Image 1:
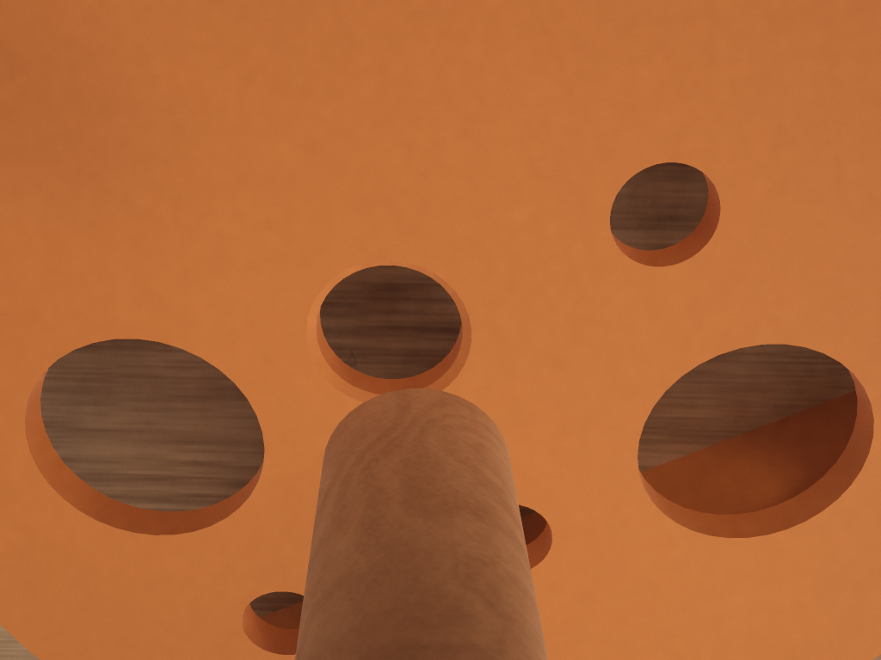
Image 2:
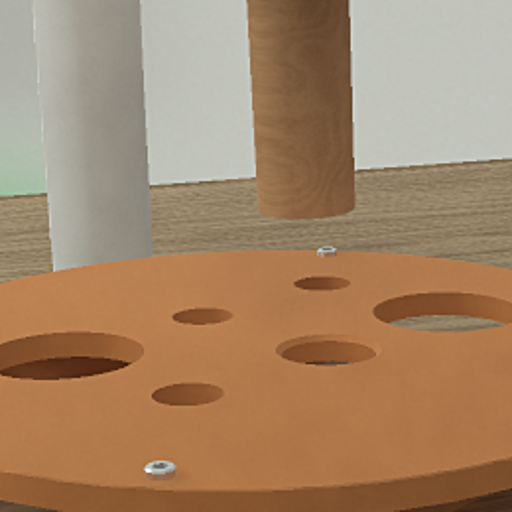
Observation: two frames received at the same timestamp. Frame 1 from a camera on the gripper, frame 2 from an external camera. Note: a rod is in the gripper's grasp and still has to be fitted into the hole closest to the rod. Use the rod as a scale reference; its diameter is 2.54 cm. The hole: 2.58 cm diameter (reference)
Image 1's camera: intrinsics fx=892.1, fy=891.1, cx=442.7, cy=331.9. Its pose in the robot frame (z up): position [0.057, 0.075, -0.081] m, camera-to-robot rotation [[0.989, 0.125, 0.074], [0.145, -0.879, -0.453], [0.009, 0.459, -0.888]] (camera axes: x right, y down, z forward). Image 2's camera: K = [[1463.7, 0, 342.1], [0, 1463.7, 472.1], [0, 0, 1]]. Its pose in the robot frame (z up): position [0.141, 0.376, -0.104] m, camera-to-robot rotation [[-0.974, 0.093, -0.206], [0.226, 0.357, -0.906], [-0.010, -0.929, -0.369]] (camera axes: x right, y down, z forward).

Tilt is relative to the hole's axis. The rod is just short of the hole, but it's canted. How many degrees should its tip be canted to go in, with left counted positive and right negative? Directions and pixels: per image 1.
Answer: -2°

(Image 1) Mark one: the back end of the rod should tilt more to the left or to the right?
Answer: left

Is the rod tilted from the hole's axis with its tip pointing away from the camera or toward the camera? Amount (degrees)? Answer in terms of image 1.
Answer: Away, 1 deg
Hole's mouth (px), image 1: [389, 336]
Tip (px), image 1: [416, 469]
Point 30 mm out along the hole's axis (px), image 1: [379, 432]
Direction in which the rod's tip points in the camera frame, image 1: [-0.04, -0.44, 0.90]
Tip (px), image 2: [306, 207]
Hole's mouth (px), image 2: [328, 349]
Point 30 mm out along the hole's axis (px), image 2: [327, 240]
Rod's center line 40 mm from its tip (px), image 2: [300, 49]
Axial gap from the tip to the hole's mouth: 39.0 mm
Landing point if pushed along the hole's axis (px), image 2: [309, 351]
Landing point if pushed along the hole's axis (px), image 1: [420, 336]

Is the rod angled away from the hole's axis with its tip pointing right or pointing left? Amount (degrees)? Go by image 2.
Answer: Right, 1 deg
